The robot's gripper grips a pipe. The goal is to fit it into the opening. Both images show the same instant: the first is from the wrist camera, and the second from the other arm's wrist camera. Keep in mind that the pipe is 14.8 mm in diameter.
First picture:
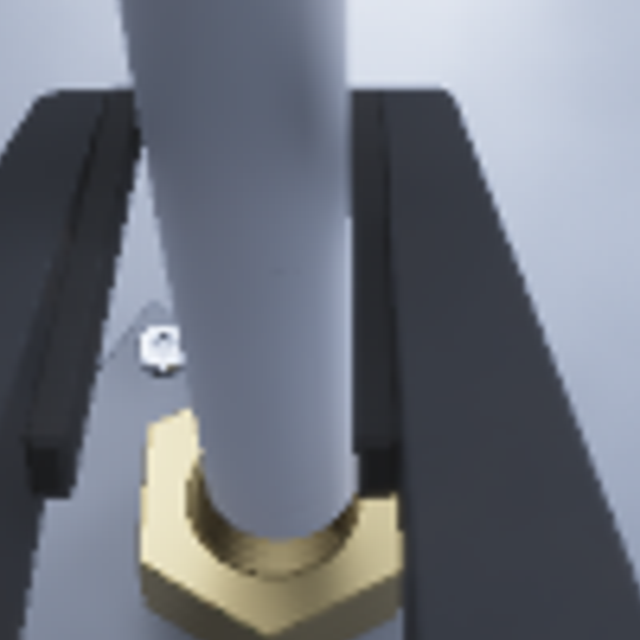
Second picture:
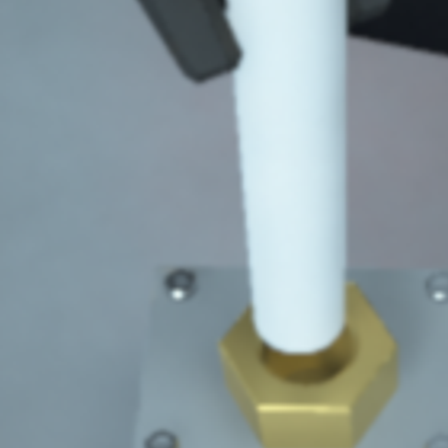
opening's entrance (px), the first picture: (272, 497)
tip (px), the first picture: (281, 470)
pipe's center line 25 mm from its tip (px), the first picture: (268, 350)
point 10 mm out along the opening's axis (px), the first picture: (272, 456)
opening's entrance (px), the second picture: (307, 342)
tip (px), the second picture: (299, 316)
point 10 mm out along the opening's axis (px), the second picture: (304, 307)
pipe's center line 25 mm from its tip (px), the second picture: (295, 212)
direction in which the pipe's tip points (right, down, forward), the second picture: [-0.01, 0.50, 0.87]
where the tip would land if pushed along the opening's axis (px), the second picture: (302, 343)
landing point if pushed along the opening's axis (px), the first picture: (281, 501)

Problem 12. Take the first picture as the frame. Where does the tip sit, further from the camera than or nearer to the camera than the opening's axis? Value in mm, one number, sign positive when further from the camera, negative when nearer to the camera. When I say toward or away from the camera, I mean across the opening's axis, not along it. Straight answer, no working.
-0.4

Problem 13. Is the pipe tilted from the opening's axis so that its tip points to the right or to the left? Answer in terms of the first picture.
right

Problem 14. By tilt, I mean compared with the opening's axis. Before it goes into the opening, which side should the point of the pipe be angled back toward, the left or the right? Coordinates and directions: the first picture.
It should be angled back toward the left.

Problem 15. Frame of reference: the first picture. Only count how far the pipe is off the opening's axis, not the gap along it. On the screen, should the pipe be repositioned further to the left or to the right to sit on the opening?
It should be repositioned further to the left.
